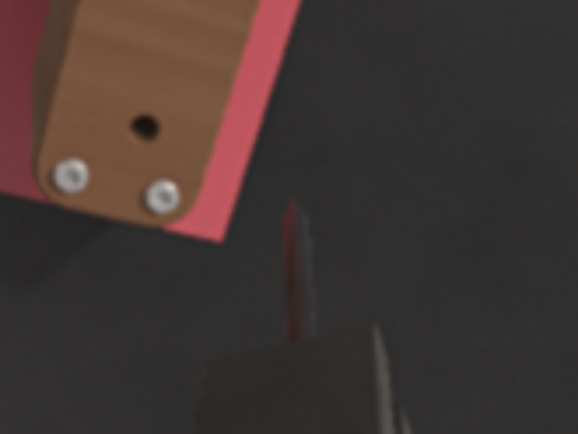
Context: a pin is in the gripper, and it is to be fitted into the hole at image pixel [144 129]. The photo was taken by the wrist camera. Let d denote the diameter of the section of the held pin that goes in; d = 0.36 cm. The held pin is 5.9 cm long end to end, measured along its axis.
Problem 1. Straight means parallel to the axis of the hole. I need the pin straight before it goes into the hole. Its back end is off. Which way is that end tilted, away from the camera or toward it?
Away from the camera.
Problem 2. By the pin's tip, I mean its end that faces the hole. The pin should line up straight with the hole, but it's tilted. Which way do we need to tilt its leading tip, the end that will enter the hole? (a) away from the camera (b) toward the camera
a
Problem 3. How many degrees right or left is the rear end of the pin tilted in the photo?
11° left.
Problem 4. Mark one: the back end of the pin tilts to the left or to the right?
left
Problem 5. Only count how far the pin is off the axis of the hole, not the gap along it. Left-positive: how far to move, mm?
16.3 mm
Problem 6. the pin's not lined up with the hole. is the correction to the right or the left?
to the left
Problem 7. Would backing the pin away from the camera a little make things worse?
Yes
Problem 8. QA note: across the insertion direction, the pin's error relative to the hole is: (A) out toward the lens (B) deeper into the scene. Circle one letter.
B
